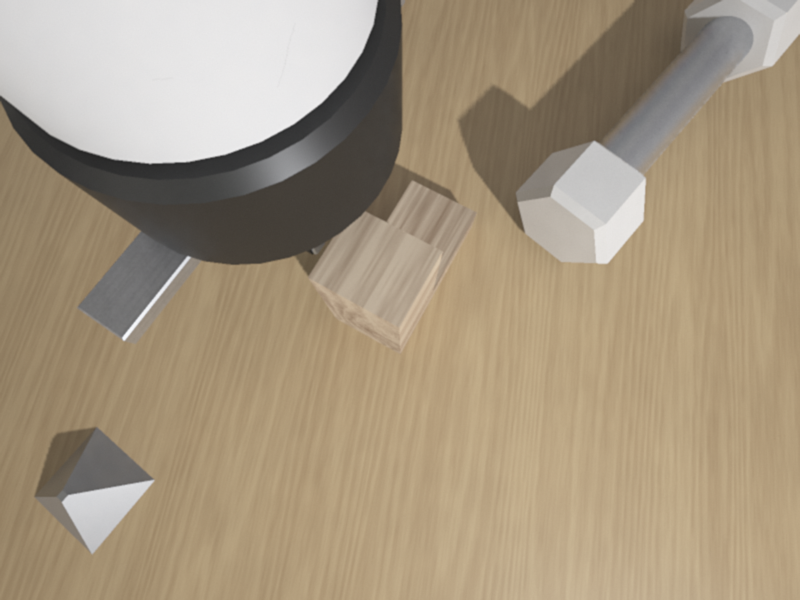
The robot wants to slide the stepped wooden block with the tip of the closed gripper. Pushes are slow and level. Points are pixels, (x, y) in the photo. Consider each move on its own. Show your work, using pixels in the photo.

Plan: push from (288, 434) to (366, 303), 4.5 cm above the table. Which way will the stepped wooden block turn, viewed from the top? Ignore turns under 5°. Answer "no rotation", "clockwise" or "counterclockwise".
Center of mass: (391, 276)
The line of the push goes through the center of mass.
That leaves almost no lever to turn it.
Answer: no rotation

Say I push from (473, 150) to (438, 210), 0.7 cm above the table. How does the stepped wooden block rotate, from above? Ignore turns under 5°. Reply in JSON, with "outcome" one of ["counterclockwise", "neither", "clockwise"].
Center of mass: (391, 276)
The line of the push goes through the center of mass.
That leaves almost no lever to turn it.
Answer: {"outcome": "neither"}

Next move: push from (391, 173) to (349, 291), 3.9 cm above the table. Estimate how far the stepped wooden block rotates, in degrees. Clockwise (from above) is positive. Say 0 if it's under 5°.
Center of mass: (391, 276)
Looking along the push, its line passes 1.1 cm right of the center of mass.
Pushing on the right turns it counterclockwise.
Answer: -33

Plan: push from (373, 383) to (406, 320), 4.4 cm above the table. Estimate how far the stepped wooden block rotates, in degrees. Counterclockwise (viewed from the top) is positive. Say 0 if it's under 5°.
Center of mass: (391, 276)
Looking along the push, its line passes 1.5 cm right of the center of mass.
Pushing on the right turns it counterclockwise.
Answer: 10

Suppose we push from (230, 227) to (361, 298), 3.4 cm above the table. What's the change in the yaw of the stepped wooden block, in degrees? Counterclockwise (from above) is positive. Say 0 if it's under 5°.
Center of mass: (391, 276)
Looking along the push, its line passes 1.5 cm right of the center of mass.
Pushing on the right turns it counterclockwise.
Answer: 25
